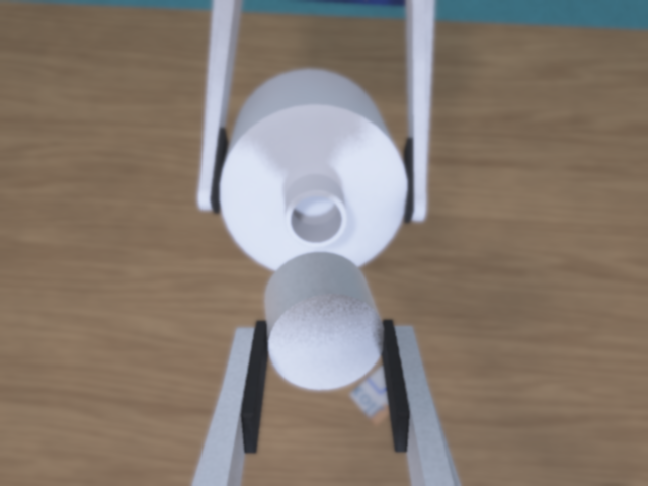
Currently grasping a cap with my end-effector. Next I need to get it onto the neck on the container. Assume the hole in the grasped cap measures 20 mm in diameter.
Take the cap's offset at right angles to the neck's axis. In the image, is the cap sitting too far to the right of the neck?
No

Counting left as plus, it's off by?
1.5 mm

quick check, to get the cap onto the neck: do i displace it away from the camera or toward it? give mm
away from the camera, 2.4 mm

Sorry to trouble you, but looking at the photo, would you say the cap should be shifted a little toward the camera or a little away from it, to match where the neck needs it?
away

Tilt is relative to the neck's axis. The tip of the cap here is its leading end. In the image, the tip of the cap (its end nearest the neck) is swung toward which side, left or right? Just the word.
left

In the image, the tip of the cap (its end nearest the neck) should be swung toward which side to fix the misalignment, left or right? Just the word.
right
